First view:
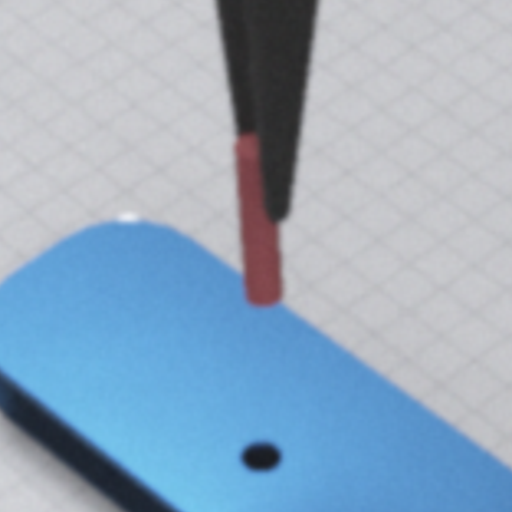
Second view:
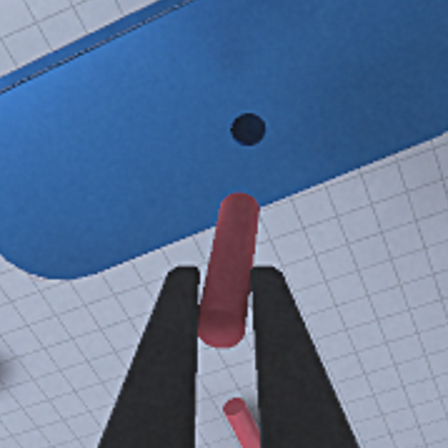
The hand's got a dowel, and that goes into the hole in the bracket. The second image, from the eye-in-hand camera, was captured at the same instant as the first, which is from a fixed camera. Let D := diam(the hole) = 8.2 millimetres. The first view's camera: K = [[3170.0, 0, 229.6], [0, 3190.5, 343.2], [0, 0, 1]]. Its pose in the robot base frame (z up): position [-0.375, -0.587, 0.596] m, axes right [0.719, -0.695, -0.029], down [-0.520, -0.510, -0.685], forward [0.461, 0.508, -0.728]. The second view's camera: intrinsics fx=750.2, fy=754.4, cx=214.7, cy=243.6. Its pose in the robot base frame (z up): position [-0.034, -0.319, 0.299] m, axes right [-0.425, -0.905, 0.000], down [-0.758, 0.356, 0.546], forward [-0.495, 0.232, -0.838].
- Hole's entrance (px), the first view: (261, 456)
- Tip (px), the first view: (264, 295)
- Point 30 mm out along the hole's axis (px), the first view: (257, 348)
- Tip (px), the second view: (239, 210)
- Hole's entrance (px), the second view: (248, 130)
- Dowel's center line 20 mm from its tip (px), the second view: (229, 273)
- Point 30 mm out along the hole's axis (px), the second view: (254, 195)
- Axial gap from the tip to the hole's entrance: 40 mm
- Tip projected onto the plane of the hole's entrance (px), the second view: (234, 119)
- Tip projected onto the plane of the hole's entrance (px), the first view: (268, 441)

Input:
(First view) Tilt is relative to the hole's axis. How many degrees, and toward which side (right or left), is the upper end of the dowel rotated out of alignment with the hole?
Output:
2° to the left

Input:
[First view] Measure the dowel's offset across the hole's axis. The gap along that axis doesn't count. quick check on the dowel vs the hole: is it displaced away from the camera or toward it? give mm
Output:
away from the camera, 4 mm

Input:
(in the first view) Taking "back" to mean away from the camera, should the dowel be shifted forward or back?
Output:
forward

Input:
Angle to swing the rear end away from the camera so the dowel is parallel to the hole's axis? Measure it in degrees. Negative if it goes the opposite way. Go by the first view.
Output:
-6

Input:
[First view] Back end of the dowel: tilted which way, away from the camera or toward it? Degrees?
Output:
Away from the camera, 6°

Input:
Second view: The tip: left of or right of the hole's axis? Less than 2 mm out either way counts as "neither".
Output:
Left

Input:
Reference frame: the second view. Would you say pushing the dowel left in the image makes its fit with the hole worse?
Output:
Yes

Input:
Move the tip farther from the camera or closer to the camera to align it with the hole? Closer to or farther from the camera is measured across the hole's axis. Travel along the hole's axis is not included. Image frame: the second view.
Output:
Farther
